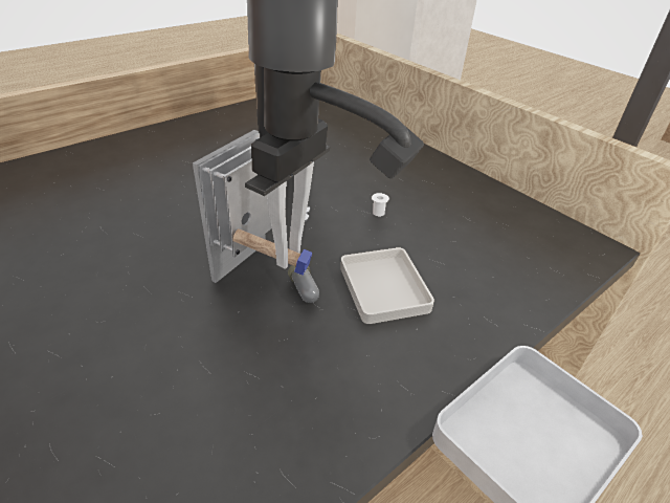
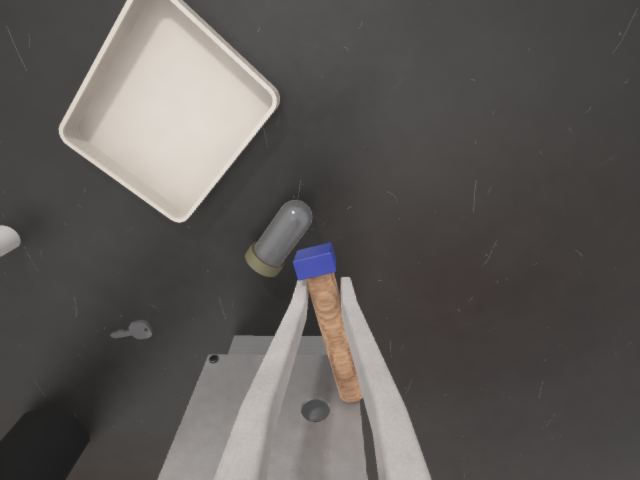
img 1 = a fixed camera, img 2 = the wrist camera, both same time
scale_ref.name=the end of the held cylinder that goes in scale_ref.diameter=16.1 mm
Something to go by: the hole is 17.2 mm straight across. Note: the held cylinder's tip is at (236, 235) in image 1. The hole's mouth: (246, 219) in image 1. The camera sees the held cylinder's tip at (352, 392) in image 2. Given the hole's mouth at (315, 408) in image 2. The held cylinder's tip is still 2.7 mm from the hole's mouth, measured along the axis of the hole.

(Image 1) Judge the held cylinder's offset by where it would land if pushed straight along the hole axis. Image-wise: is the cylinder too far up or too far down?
Too far down
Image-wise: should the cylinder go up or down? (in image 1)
Up
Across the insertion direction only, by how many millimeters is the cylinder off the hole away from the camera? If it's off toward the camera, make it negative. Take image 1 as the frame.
-8.9 mm
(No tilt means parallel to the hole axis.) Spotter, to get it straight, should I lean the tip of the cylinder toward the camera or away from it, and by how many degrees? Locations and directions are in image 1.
Away from the camera, 18.7°
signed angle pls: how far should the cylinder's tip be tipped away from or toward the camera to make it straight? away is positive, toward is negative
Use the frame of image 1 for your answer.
+18.7°
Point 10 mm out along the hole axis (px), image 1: (252, 221)
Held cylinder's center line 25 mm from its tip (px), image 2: (342, 357)
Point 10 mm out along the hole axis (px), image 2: (315, 397)
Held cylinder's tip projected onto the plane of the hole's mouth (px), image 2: (352, 395)
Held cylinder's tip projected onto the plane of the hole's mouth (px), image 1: (234, 234)
